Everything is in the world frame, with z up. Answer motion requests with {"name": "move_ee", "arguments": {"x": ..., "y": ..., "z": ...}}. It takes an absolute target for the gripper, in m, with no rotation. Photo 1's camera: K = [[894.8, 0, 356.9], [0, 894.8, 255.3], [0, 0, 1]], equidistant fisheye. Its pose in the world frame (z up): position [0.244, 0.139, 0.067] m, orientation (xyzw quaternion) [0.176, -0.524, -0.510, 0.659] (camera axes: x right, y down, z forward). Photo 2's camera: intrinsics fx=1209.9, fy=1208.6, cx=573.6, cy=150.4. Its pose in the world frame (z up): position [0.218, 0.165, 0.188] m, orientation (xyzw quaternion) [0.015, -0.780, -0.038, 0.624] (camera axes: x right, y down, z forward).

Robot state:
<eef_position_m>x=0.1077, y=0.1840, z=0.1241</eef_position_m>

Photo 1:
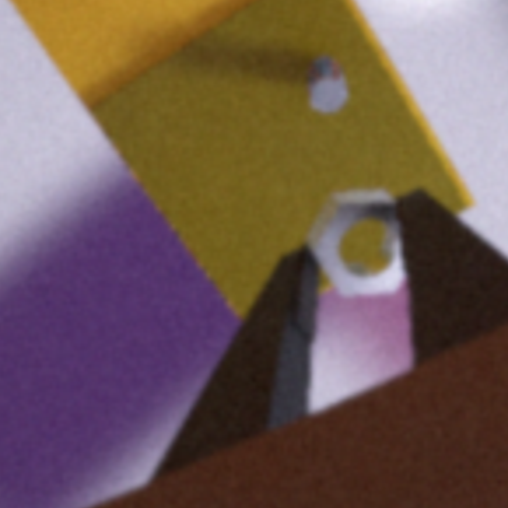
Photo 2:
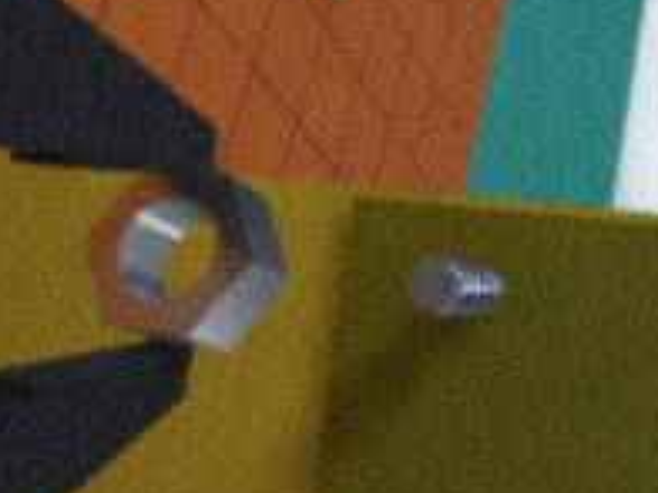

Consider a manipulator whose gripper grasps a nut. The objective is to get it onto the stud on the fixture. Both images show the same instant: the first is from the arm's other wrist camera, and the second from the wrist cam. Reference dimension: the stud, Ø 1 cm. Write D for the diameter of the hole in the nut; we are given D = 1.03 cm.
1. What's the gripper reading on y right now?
0.1840
